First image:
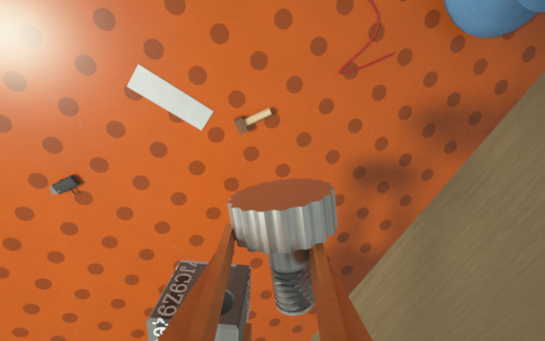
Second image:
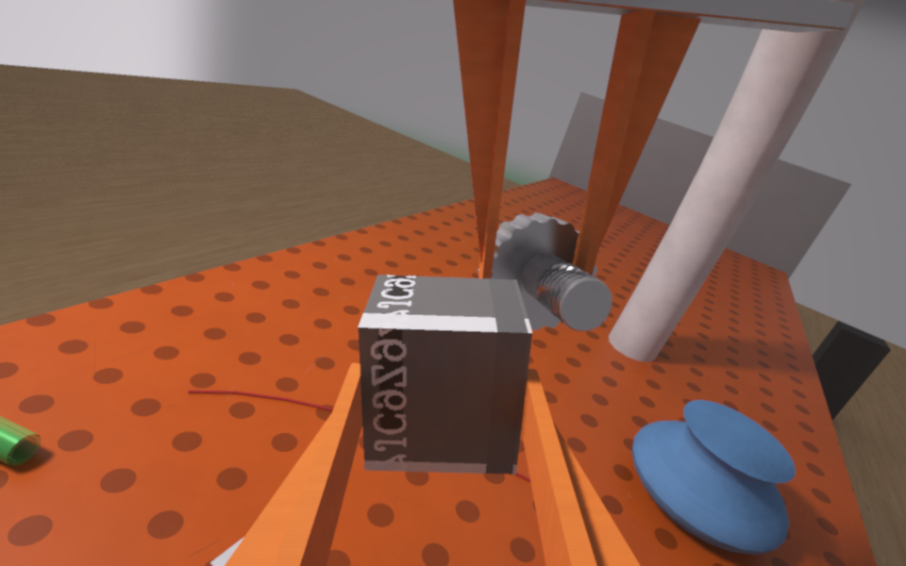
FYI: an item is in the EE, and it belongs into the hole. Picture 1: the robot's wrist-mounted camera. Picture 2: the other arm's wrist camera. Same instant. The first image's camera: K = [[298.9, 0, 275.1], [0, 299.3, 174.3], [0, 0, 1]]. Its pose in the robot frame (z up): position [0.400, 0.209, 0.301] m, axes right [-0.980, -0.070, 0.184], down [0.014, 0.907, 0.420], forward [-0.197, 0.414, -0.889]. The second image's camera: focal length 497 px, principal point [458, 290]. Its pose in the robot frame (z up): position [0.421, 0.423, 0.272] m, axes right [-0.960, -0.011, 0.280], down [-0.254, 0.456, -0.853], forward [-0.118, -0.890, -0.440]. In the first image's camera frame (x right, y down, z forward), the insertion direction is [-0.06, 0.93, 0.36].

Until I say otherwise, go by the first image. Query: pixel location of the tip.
[295, 302]

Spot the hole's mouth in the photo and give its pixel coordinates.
[214, 301]

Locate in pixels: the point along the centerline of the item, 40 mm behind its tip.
[282, 207]

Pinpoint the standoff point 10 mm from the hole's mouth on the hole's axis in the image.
[213, 281]

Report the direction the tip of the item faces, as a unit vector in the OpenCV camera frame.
[0.13, 0.97, 0.22]

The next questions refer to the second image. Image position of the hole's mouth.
[467, 317]

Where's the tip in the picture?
[587, 305]

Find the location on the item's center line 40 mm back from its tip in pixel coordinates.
[535, 270]

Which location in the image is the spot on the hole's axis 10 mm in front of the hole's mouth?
[466, 301]

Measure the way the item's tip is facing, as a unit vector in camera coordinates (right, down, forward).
[0.21, 0.28, -0.94]

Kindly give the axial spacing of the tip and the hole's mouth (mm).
5 mm

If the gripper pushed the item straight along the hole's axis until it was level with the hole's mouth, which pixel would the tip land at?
[591, 314]

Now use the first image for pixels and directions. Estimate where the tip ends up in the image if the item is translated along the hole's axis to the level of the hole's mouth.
[294, 312]

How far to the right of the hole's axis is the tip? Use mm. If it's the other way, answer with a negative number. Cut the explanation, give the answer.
33

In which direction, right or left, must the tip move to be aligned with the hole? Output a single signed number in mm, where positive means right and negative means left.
-33

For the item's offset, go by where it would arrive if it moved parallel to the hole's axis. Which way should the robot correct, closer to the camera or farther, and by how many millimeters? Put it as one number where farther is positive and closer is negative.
+5 mm

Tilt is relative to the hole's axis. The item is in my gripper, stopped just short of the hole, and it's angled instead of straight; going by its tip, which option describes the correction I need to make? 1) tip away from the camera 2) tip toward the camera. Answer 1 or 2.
1

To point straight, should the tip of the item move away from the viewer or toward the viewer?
away

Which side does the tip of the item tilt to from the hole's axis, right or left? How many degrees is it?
Right, 11 deg

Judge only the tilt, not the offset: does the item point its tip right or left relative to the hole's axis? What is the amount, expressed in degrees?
Right, 11 deg

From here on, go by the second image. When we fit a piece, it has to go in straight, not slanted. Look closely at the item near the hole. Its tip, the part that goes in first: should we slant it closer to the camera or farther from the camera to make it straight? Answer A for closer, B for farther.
B
